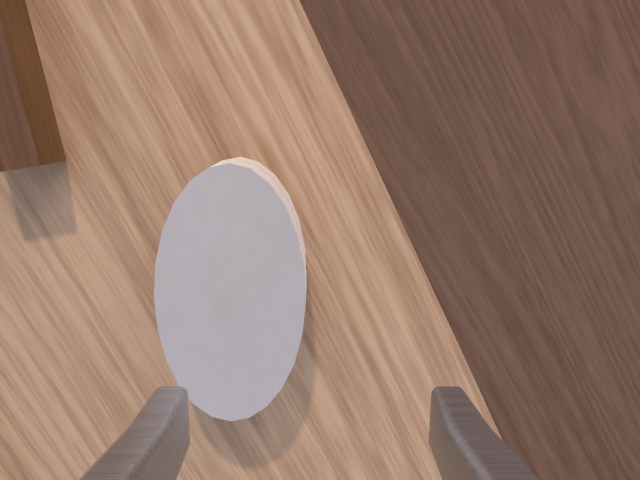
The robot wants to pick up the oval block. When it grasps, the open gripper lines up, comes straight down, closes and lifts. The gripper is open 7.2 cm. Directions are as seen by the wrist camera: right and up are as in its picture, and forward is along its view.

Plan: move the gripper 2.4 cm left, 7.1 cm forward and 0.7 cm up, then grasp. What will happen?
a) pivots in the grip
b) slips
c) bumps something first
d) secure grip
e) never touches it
d
